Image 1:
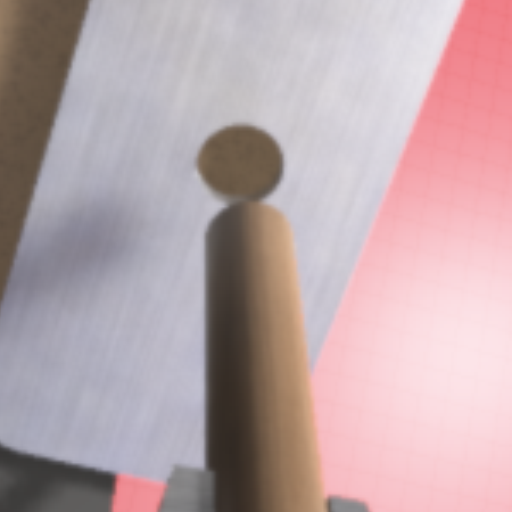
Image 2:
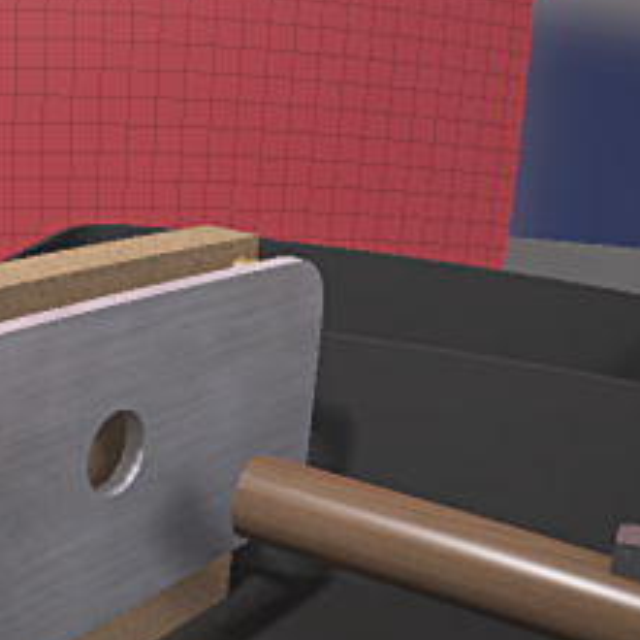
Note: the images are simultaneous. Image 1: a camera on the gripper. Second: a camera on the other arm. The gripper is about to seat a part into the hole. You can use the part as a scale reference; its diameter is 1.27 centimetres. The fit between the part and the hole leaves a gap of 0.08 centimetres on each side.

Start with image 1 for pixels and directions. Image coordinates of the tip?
[249, 239]
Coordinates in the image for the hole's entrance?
[240, 165]
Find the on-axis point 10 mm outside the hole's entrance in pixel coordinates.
[244, 191]
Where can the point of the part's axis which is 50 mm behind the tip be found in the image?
[263, 482]
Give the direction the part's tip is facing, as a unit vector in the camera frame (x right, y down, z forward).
[-0.05, -0.46, 0.89]
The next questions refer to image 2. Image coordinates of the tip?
[252, 495]
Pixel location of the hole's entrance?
[117, 453]
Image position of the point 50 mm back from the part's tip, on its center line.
[581, 598]
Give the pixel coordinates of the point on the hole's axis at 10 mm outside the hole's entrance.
[167, 470]
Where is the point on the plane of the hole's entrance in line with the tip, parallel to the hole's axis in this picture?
[121, 450]
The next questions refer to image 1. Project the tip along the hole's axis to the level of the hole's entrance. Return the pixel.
[238, 172]
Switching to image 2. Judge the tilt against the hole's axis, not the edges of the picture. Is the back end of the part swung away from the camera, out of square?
Yes
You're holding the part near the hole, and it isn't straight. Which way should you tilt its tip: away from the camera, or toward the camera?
away
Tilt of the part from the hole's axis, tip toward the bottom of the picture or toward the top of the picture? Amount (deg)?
down, 2°
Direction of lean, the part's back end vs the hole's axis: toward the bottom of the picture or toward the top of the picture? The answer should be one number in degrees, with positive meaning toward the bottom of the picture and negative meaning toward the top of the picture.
-2
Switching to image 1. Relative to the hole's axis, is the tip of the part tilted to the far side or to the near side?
near side
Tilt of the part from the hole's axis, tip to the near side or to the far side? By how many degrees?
near side, 5°
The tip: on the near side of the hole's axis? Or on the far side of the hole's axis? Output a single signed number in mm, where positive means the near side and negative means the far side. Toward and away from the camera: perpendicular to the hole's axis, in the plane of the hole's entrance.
-1
